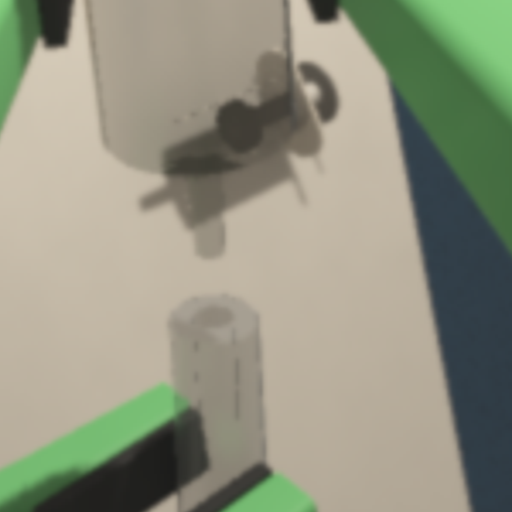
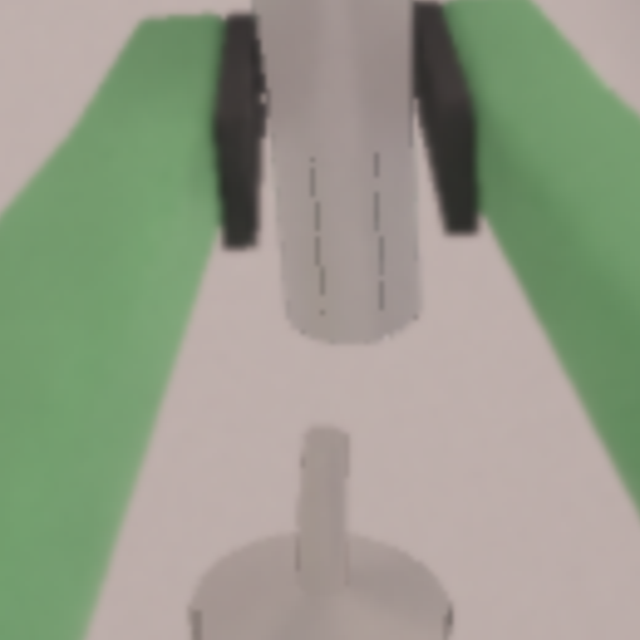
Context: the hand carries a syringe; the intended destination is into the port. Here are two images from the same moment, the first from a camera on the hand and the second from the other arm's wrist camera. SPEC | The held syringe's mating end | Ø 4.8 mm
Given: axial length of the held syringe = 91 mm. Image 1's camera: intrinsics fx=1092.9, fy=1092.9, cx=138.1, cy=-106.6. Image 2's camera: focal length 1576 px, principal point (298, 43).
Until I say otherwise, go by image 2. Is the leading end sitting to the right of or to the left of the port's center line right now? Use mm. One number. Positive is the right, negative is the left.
-3

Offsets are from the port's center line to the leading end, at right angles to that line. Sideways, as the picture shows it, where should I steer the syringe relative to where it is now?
Further right

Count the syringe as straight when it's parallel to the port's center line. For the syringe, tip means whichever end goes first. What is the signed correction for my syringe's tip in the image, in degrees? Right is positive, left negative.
-5°

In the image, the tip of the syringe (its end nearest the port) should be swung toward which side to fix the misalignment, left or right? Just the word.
left

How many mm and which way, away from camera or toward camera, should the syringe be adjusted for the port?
2 mm away from the camera.

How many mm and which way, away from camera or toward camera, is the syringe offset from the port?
2 mm toward the camera.

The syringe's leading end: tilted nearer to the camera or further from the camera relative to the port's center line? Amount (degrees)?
further, 6°
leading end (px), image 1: (210, 249)
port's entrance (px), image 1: (213, 316)
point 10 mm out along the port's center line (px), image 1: (209, 243)
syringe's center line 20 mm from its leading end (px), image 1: (196, 102)
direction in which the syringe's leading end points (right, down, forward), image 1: [0.10, 0.95, 0.28]
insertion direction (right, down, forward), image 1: [0.06, 0.99, 0.16]
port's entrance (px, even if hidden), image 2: (353, 308)
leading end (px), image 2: (324, 437)
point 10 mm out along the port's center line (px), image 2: (359, 407)
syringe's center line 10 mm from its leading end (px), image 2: (322, 538)
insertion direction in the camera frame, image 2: [-0.07, -0.92, -0.39]
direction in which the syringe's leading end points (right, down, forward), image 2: [0.01, -0.95, -0.30]
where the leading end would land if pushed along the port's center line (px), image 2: (316, 326)
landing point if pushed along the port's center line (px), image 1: (214, 333)
